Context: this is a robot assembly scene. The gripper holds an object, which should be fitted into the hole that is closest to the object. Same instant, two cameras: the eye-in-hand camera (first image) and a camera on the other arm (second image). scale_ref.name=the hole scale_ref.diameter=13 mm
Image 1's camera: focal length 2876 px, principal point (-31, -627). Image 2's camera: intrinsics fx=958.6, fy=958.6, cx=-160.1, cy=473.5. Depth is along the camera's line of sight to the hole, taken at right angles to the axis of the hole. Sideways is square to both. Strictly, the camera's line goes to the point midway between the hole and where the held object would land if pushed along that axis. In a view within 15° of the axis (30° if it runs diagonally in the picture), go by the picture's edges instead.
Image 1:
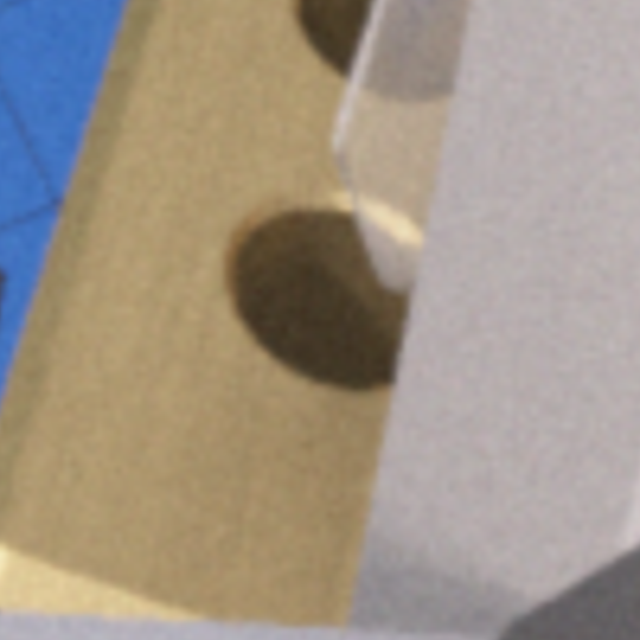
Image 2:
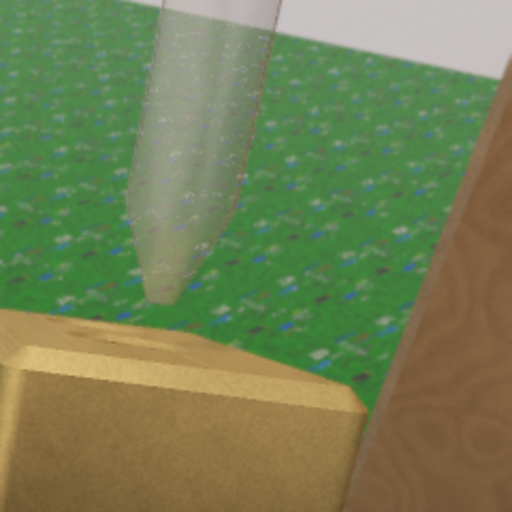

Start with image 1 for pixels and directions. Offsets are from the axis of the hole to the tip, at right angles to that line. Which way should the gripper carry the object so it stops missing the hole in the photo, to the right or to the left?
It should carry it to the left.

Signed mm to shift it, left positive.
3 mm

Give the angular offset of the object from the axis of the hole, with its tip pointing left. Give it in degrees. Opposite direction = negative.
0

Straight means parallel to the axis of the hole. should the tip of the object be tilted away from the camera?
no

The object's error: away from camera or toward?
Toward the camera.

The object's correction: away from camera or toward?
Away from the camera.
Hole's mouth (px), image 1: (340, 287)
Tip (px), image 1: (400, 268)
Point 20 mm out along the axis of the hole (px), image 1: (420, 70)
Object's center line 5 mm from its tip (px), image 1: (418, 220)
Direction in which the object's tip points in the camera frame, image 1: [-0.11, 0.76, 0.64]
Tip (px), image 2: (160, 302)
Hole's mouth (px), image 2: (126, 340)
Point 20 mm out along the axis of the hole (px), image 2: (159, 173)
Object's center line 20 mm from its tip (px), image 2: (195, 127)
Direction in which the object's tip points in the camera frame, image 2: [-0.10, 0.94, 0.32]
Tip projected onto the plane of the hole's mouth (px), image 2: (151, 344)
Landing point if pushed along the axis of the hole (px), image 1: (380, 321)

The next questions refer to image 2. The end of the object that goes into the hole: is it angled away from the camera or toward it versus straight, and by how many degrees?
Away from the camera, 5°
